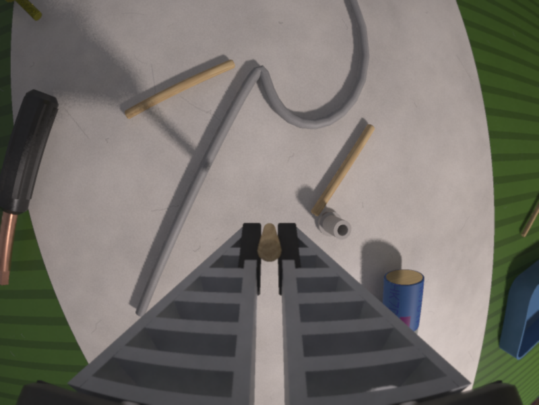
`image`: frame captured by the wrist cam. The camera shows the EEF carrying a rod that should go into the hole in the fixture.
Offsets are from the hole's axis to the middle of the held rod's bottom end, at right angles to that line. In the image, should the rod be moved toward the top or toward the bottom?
Bottom
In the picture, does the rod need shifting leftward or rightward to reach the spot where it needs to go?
It needs shifting rightward.
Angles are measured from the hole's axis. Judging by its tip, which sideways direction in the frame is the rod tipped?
Right
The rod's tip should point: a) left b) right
a
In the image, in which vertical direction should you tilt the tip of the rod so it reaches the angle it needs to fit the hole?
Up
